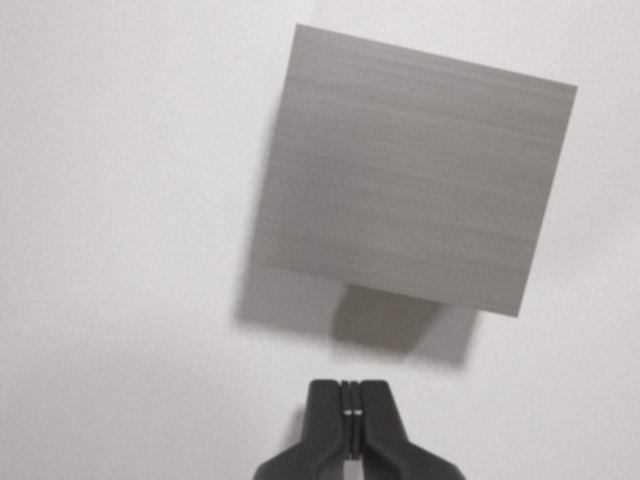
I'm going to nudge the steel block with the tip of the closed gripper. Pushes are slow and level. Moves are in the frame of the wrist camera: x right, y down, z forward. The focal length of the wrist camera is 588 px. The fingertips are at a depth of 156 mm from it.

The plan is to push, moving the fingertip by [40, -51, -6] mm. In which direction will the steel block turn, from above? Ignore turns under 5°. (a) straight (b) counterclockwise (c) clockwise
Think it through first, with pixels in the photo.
The push goes from [348, 402] to [505, 207].
In the photo, it goes mostly up.
The center of mass is at [401, 174].
The push's line passes right of the center of mass.
Pushing up, right of the center of mass, turns it counterclockwise.
Answer: b
